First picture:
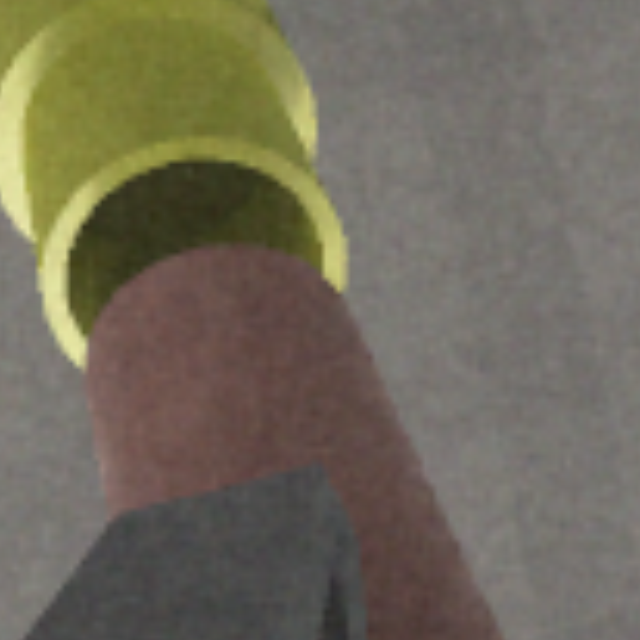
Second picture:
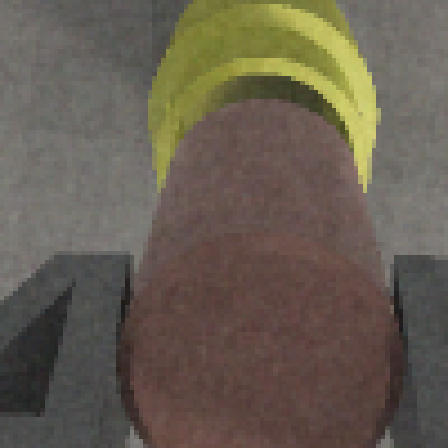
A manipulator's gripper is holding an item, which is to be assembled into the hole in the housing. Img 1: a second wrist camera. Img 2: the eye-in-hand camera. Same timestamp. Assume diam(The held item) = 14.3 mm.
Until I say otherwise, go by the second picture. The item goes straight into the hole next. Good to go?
Yes. It's lined up and straight, so guide it straight in.

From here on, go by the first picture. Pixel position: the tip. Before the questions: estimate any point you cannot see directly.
(220, 358)

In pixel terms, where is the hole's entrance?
(195, 276)

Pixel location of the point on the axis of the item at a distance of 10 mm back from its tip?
(254, 463)

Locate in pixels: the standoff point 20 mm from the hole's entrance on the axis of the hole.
(257, 473)

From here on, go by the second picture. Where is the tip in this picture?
(263, 192)

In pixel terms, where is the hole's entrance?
(262, 163)

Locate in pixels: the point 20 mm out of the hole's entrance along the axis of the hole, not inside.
(262, 232)

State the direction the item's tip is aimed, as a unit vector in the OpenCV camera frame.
[0.02, -0.38, 0.92]

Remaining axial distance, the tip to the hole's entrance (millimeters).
9.1 mm

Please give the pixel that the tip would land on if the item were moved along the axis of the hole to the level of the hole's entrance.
(263, 163)

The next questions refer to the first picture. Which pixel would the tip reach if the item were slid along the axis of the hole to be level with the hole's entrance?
(194, 276)

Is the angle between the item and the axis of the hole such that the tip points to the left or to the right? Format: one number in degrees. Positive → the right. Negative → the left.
0
